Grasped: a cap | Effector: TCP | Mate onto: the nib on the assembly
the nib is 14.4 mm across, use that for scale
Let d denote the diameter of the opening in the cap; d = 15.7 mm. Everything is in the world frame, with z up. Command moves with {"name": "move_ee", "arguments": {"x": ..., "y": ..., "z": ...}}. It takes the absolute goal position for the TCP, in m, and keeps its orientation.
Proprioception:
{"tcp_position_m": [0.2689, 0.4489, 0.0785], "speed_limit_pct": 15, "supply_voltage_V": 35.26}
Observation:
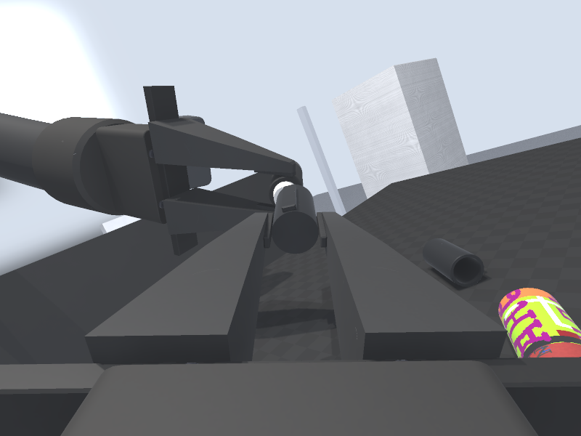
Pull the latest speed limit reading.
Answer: 15%
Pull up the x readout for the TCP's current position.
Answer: 0.2689 m
